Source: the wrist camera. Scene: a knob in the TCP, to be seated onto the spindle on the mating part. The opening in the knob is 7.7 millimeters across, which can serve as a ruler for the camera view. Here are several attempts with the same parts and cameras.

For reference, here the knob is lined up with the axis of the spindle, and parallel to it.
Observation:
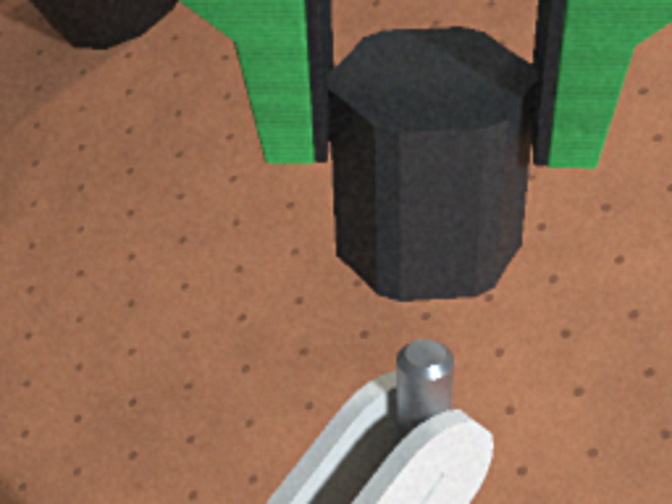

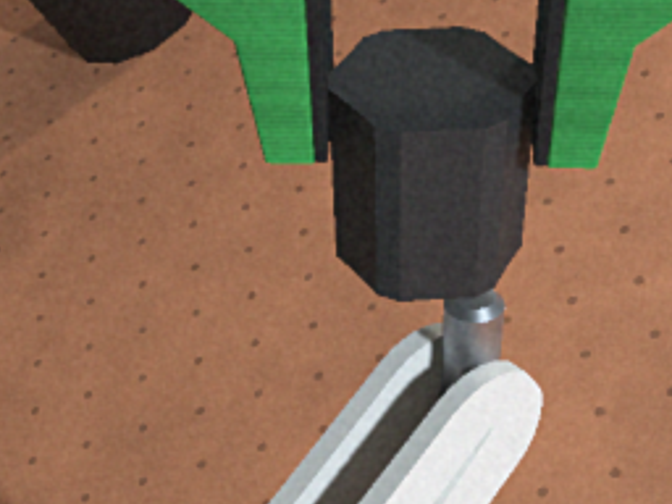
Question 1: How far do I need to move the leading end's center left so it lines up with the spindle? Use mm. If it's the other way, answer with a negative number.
-5.7
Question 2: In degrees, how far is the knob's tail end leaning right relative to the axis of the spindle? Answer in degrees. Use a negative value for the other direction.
0
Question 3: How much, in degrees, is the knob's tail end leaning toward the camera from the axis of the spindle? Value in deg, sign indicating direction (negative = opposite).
3

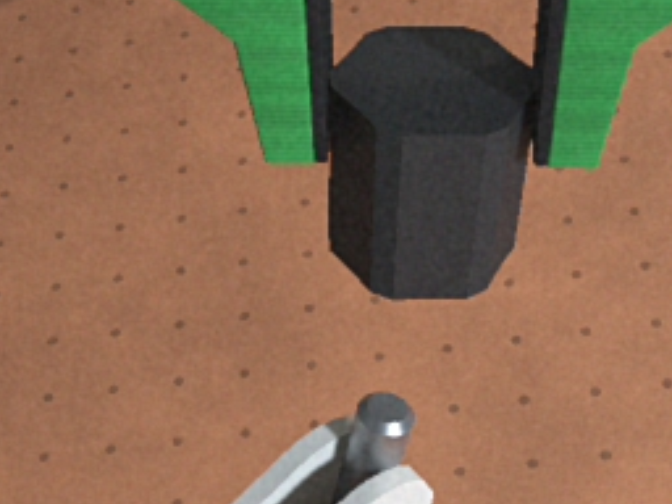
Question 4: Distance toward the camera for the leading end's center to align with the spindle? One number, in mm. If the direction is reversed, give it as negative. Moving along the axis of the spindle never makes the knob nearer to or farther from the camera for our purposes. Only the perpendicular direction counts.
8.3
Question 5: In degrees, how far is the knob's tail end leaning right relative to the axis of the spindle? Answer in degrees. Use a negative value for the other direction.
-9
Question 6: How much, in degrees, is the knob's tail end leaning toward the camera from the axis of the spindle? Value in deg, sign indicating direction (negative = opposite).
2

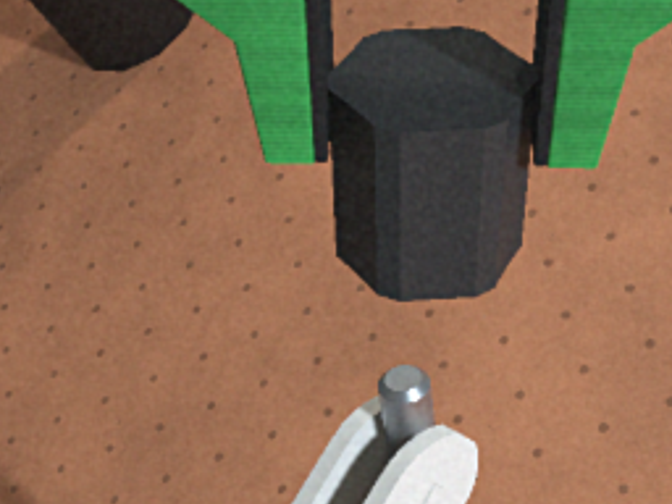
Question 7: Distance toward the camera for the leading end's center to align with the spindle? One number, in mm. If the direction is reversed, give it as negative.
-7.9
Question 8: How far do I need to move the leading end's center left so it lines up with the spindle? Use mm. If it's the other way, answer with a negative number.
5.1
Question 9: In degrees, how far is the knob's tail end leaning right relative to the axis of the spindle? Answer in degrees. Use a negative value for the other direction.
6
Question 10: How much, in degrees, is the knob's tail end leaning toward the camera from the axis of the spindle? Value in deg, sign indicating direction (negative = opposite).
-1

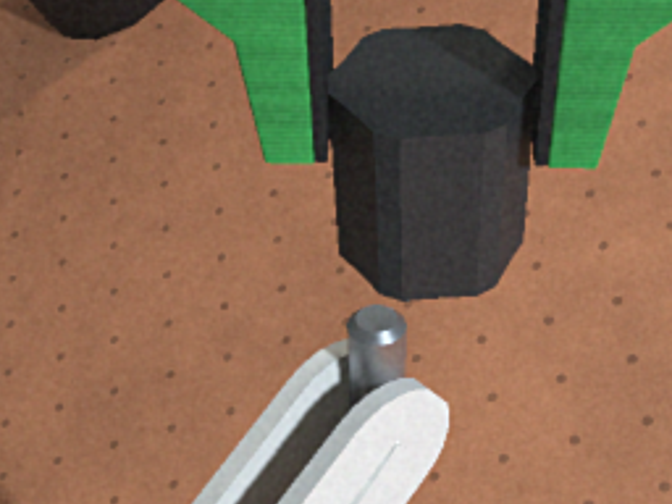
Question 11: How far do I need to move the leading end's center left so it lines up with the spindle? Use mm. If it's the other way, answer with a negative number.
6.4
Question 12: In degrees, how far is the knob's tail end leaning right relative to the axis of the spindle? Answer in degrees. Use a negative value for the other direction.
-1
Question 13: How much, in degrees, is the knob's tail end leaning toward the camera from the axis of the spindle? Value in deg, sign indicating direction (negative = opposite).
2

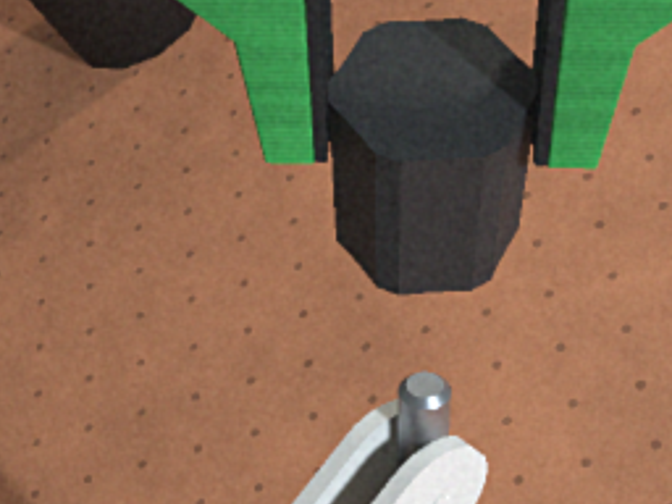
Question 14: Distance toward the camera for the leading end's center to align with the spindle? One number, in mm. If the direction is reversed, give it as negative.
-4.3
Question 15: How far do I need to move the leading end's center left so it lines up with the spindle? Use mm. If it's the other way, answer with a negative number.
-0.2
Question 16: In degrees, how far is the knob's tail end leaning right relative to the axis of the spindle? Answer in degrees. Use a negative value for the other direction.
1
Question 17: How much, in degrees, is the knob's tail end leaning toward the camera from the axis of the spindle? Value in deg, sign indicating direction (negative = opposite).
12

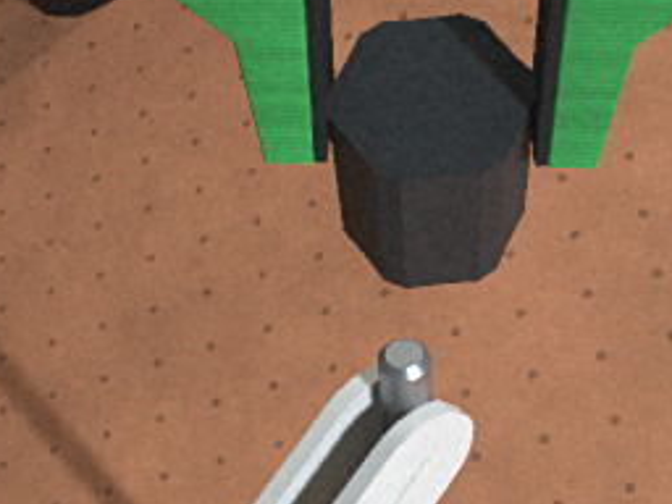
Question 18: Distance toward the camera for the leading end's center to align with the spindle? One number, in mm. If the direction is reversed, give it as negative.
0.2
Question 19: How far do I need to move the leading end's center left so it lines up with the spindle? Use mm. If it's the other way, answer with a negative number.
4.3
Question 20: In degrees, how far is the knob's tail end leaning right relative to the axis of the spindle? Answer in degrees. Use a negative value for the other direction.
0
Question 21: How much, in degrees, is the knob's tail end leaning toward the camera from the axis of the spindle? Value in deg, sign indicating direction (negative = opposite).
13

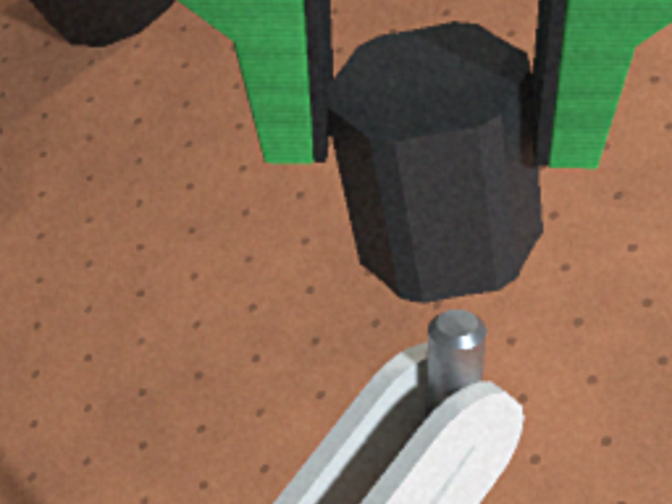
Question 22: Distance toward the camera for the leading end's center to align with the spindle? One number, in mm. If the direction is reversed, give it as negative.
-1.3
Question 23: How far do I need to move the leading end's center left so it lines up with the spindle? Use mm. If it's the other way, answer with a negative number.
-1.3
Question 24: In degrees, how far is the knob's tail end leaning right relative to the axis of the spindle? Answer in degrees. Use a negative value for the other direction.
-8
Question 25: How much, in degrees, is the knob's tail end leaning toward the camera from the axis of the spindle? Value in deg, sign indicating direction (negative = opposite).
2
